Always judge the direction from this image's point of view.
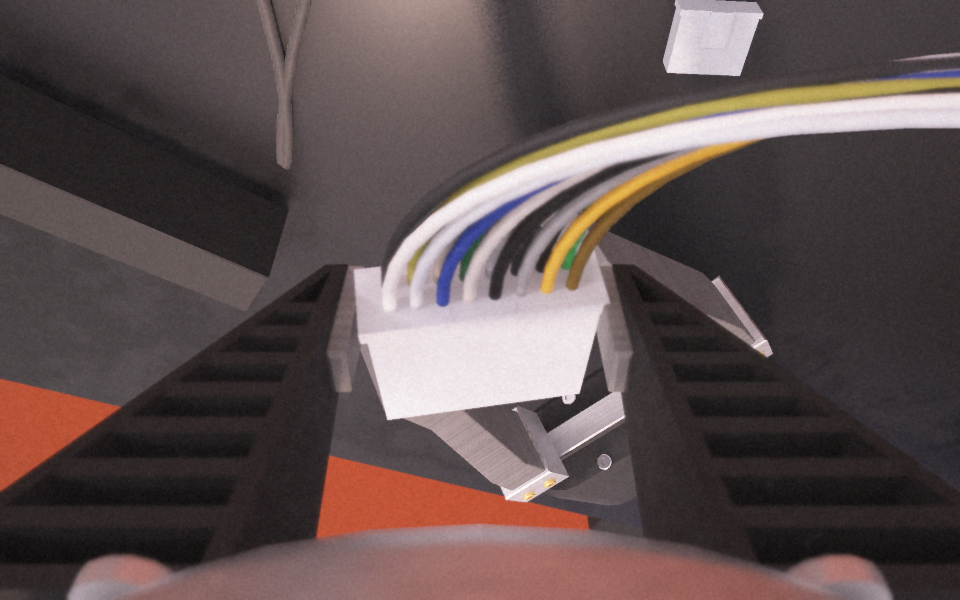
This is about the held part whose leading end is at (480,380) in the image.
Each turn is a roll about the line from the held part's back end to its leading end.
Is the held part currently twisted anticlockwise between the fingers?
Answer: yes
